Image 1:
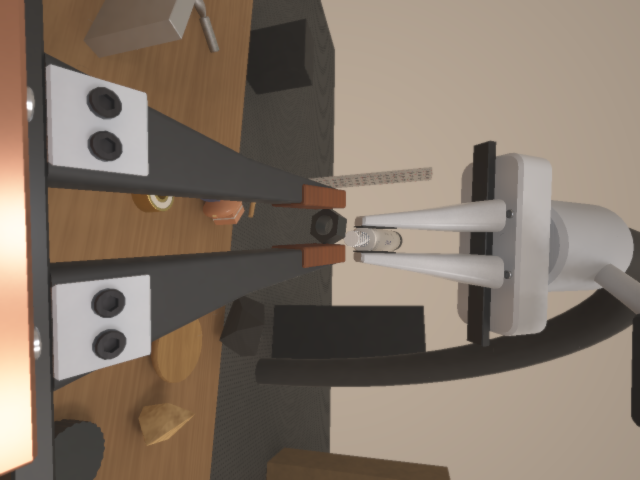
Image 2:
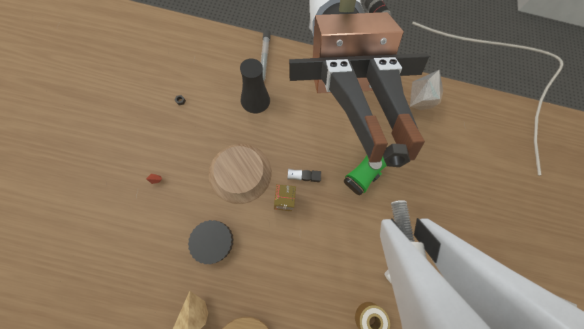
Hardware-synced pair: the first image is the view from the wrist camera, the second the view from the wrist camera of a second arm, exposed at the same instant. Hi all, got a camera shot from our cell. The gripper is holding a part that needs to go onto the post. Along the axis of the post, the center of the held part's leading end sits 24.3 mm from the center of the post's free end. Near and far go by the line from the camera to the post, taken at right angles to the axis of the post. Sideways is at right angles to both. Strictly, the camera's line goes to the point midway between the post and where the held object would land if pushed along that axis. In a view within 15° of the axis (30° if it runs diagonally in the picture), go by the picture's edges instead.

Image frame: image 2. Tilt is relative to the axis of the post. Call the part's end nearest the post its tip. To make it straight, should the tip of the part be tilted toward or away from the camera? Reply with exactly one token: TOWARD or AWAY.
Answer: AWAY

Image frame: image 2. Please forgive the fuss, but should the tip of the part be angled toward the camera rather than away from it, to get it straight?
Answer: No

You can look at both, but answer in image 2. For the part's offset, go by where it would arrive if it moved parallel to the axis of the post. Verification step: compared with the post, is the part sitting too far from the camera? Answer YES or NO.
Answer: YES

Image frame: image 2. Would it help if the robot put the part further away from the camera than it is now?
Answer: No

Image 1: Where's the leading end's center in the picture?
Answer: (333,228)

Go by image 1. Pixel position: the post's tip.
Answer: (351,238)

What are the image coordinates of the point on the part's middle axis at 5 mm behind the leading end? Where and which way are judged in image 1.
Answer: (326,225)

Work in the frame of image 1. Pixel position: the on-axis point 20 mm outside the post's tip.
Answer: (337,238)

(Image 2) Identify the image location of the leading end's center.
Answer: (396,160)

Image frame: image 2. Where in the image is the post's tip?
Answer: (398,202)

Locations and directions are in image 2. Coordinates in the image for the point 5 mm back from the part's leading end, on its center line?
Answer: (395,153)

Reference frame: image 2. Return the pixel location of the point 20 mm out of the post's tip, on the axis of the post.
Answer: (391,167)

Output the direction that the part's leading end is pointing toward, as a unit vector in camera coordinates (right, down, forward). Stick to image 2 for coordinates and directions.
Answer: [-0.13, 0.79, -0.60]

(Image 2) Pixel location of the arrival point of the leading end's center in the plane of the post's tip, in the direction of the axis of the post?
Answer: (405,202)

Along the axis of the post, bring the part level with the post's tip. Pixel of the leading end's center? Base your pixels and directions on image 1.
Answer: (350,230)
